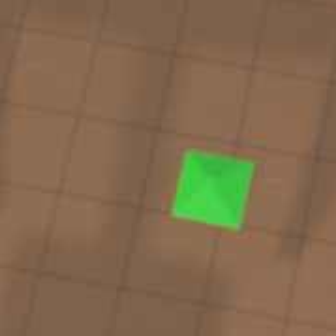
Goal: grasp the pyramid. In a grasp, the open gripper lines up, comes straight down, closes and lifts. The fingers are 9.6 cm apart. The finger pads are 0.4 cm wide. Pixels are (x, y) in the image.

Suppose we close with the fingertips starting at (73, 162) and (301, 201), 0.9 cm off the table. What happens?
It slips out of the fingers as they lift.
